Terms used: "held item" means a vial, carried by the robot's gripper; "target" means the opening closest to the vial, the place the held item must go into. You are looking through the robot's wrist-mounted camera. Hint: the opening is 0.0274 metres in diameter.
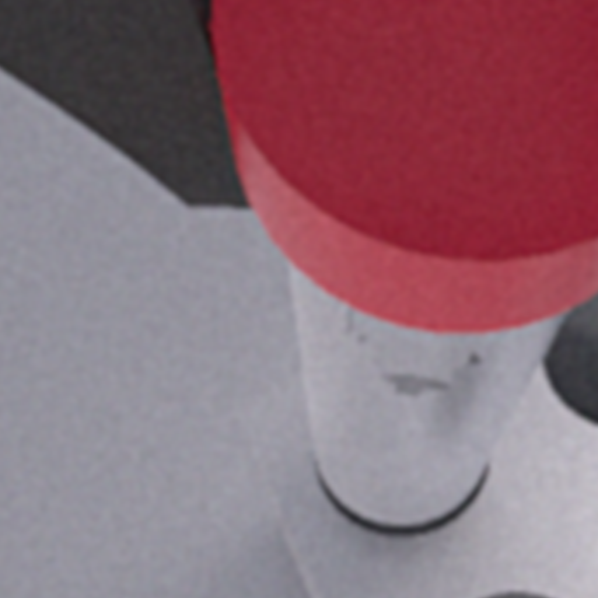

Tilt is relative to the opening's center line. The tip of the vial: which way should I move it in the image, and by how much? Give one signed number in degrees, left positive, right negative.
-3.2°
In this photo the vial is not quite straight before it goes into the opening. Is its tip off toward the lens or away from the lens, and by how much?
Away from the lens, 10.7°
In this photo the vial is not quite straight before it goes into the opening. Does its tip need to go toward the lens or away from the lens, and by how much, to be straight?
Toward the lens, 10.7°
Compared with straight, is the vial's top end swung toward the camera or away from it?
The top end is swung toward the camera.
